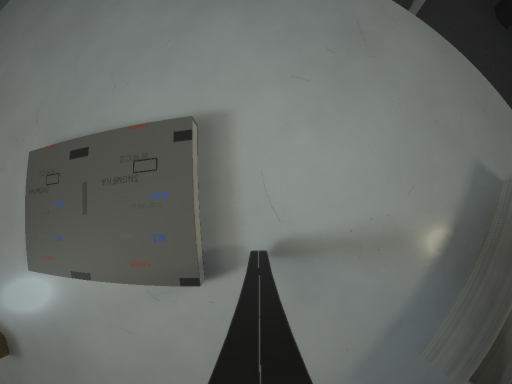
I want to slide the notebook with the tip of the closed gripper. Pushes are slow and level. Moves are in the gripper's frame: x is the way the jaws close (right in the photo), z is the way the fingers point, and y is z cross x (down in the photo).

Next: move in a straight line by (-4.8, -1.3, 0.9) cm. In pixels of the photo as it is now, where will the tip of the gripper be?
(165, 223)

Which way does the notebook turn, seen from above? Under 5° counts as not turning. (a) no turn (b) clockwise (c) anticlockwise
a

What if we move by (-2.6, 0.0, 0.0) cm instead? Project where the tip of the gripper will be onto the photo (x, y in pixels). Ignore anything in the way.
(206, 255)

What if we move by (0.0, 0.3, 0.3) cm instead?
(258, 254)

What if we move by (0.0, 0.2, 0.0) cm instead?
(258, 258)

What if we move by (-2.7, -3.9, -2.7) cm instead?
(173, 219)

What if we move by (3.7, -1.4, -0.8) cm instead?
(340, 241)
